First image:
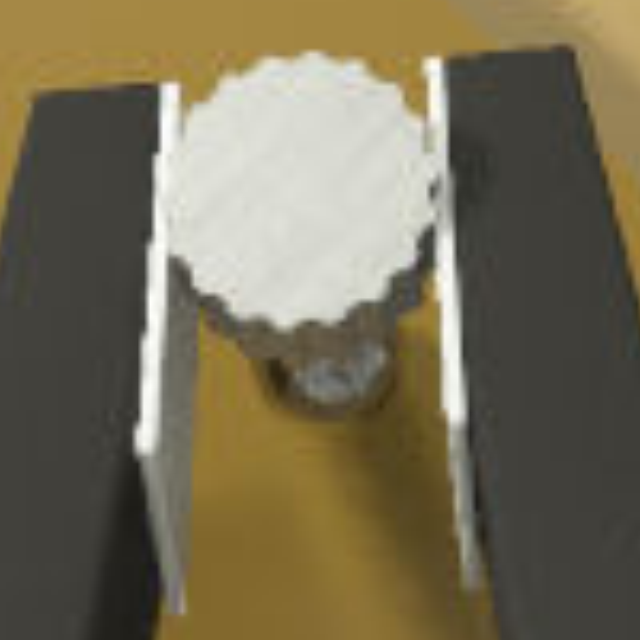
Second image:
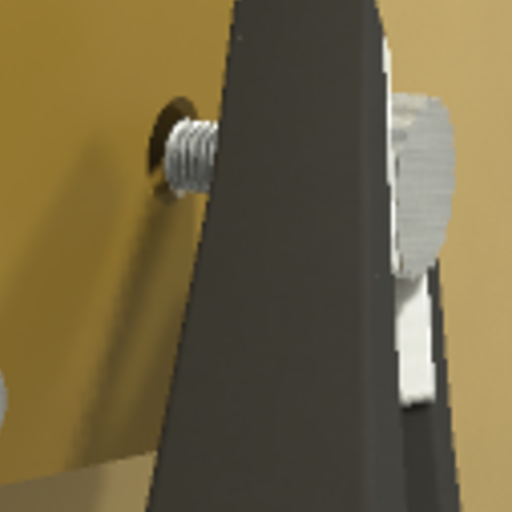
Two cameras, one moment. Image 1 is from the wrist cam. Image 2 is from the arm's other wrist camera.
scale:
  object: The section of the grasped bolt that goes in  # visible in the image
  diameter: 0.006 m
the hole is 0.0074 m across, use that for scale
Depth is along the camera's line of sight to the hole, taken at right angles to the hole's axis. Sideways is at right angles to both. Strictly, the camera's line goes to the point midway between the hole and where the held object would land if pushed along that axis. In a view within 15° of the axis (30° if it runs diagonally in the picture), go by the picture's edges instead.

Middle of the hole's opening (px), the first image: [329, 352]
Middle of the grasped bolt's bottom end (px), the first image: [337, 349]
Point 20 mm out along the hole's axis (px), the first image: [283, 222]
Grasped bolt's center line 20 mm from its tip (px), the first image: [305, 213]
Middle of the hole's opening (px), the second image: [174, 150]
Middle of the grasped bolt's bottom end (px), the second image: [178, 153]
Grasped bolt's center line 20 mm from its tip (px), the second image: [386, 181]
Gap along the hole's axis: 0.0 cm
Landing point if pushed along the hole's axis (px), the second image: [176, 153]
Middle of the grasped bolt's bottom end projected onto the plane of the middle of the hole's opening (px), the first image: [337, 351]

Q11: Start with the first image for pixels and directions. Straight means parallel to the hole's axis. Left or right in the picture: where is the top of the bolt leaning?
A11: Right

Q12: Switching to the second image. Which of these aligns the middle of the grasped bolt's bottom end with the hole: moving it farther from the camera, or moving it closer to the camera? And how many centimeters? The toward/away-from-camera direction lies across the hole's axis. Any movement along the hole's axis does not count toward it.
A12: 0.0 cm
